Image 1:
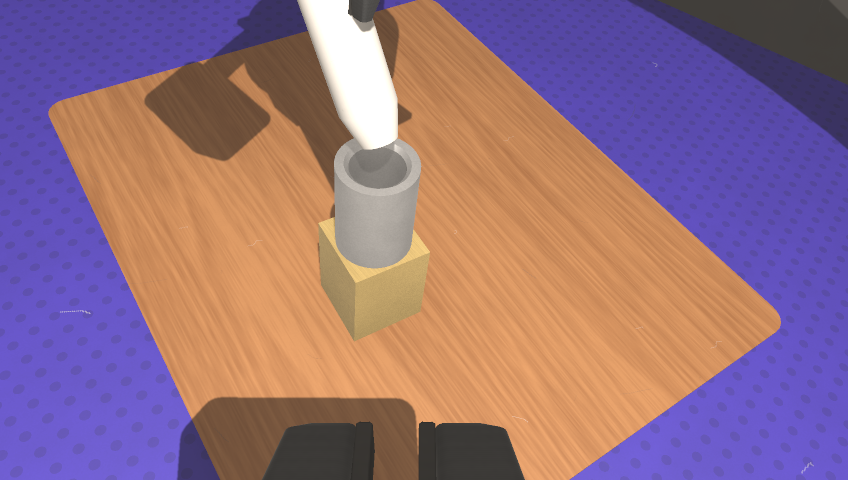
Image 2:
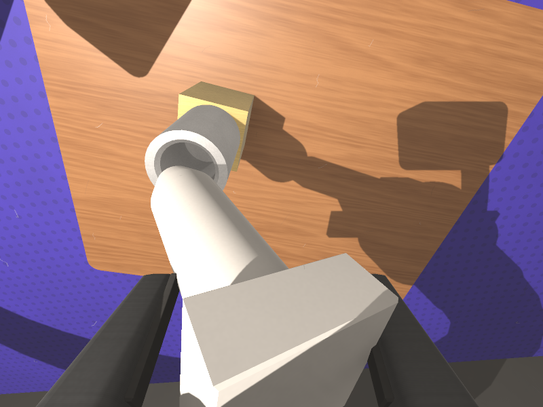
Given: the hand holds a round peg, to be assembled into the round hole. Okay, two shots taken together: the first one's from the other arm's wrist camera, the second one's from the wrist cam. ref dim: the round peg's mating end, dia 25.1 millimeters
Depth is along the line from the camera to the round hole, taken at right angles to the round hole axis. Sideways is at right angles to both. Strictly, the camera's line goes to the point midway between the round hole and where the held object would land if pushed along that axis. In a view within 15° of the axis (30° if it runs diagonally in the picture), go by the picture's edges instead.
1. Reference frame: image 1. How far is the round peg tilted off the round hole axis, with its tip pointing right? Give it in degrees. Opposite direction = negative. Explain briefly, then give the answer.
Tip at [379, 140]
50 mm back along its center line: [339, 22]
If it were straight, that would be at [385, 38]
The difference has a component of 47.8 px left
At about 2.7 px/mm, that's 47.8 / 2.7 = 17.7 mm
Its back end leans asin(17.7 / 50) = 21° that way, so its tip points right
So: 21
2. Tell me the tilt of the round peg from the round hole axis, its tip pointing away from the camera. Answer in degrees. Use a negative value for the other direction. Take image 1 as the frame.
-23
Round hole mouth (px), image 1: [377, 163]
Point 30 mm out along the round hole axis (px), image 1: [380, 110]
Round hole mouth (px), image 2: [186, 170]
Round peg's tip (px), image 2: [177, 184]
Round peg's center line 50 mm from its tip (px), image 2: [219, 256]
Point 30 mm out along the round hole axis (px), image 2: [163, 205]
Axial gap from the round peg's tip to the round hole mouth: 13.5 mm
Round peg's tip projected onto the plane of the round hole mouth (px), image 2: [186, 170]
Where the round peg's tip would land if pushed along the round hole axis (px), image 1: [378, 163]
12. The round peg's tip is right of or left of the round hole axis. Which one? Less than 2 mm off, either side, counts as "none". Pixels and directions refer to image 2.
none
